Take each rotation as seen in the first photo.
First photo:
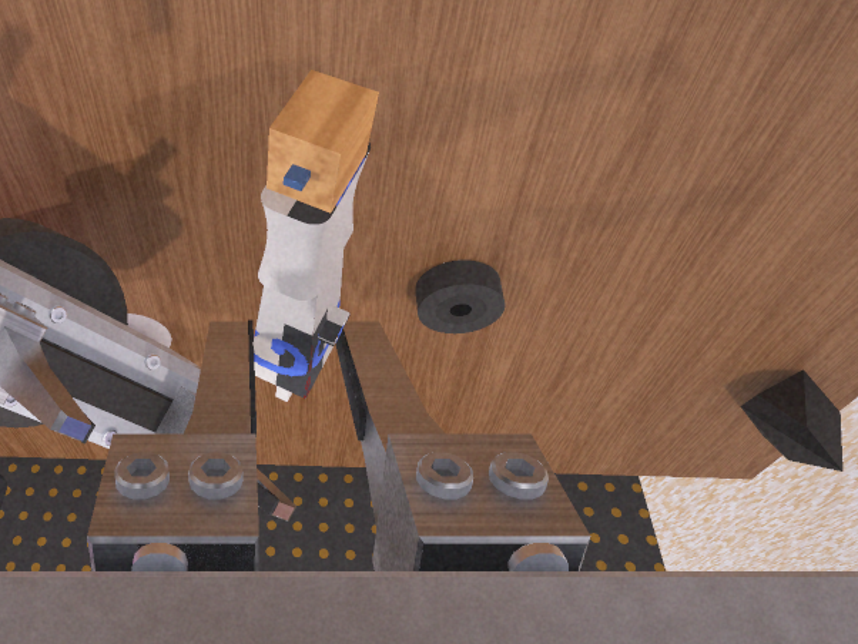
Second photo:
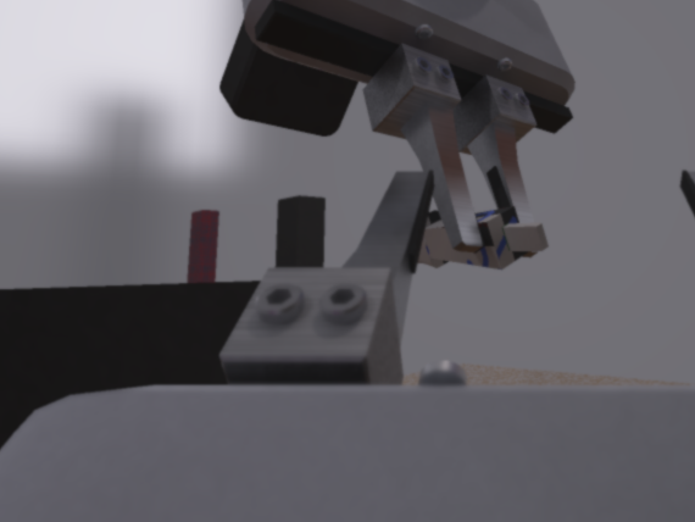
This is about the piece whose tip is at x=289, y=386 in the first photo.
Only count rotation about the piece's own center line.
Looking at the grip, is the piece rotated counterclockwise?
no

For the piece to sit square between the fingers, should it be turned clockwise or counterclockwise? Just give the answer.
counterclockwise

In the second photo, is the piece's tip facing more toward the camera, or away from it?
toward
